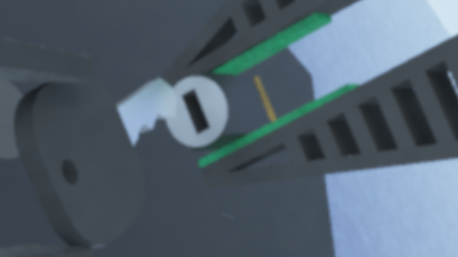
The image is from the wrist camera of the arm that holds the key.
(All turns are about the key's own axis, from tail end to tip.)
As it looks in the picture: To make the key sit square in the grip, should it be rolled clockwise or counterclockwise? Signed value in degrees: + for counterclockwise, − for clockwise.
-16
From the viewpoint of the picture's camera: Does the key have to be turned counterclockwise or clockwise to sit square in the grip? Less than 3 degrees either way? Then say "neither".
Clockwise
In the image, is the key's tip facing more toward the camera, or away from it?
Away
